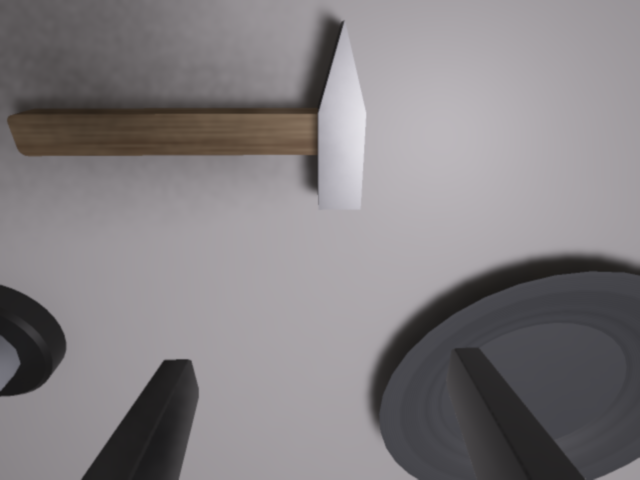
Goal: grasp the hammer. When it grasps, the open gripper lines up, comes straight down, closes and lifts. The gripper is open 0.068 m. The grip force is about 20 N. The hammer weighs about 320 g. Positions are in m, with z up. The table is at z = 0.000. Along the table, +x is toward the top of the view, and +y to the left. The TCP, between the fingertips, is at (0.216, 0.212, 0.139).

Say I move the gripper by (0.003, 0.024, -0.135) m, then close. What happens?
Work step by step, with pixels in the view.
Open fingertips: (214, 187) and (332, 183)
Their height above the table: 0.004 m
Way in: a finger hits the hammer at (334, 184).
Answer: A finger hits the hammer on the way in.

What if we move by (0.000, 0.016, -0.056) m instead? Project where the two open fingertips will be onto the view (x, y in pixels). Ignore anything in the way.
(191, 264) and (363, 258)

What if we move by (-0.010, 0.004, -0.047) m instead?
(221, 297) and (395, 290)

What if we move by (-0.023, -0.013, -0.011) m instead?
(255, 397) and (465, 388)

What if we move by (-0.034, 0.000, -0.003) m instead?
(213, 446) and (427, 437)

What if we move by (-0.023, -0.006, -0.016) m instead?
(237, 385) and (440, 376)

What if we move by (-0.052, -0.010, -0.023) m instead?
(257, 423) and (432, 416)

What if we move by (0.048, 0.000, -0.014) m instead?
(179, 189) and (462, 179)
